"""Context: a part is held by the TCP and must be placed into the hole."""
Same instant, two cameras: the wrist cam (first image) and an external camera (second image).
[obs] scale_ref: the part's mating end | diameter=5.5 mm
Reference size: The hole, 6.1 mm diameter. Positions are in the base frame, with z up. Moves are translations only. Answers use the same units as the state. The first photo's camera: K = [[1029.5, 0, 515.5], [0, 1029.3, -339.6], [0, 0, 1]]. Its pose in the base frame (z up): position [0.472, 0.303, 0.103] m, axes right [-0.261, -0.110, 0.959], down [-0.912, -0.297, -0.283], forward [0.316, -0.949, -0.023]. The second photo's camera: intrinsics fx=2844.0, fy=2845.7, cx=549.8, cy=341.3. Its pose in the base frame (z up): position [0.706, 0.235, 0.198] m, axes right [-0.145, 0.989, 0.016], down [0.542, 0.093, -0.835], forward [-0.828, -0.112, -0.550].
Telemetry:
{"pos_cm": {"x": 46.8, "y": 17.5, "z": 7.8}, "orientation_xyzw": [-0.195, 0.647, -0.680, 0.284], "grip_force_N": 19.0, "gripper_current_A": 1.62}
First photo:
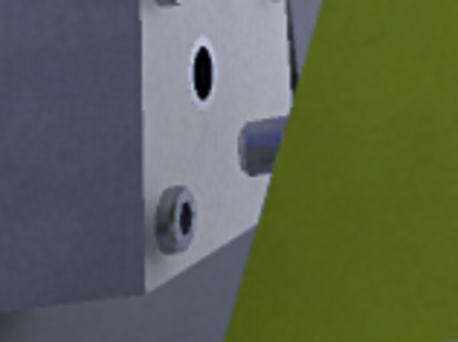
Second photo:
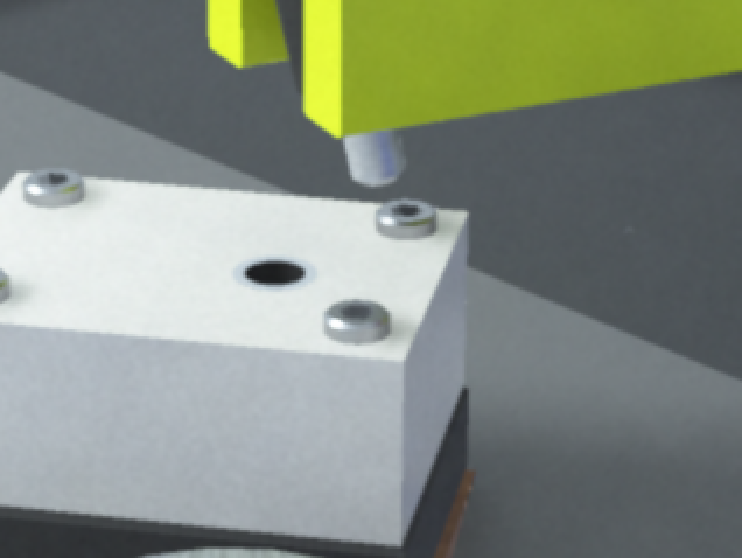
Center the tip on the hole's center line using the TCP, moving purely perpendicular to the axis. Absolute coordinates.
{"x": 47.6, "y": 16.6, "z": 7.9}

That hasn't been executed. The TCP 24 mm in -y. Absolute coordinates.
{"x": 46.8, "y": 15.1, "z": 7.8}
